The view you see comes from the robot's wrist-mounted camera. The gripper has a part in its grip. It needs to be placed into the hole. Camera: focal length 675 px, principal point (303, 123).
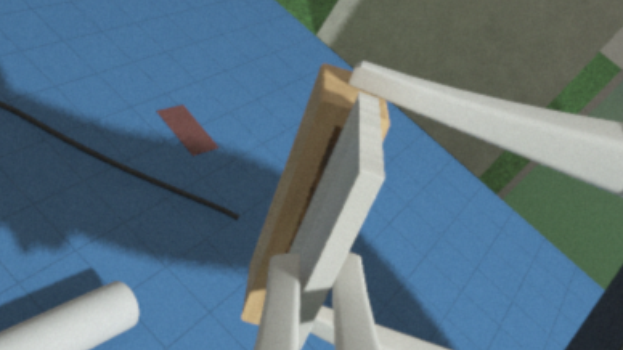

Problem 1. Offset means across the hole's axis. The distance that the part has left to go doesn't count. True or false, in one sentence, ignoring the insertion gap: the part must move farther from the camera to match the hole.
True, it must move farther from the camera.
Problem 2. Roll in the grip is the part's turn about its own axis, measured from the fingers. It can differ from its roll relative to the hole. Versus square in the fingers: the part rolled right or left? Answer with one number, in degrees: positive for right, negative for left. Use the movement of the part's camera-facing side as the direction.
21
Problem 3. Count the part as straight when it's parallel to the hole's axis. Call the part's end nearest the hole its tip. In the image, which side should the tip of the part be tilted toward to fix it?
Left
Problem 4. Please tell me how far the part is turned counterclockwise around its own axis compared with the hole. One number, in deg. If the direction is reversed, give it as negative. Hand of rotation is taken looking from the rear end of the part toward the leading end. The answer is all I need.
-2
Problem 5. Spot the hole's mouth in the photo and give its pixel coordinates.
(309, 229)
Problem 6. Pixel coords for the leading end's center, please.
(324, 195)
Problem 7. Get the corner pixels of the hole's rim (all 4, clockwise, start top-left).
(335, 126), (361, 134), (286, 317), (264, 311)
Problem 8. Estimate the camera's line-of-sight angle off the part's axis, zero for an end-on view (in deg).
33
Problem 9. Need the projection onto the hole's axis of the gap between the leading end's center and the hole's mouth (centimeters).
0.03
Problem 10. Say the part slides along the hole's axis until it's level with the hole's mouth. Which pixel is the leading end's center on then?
(324, 195)
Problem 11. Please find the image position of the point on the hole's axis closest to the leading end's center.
(309, 229)
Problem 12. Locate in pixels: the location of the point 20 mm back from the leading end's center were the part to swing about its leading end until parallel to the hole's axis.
(323, 244)
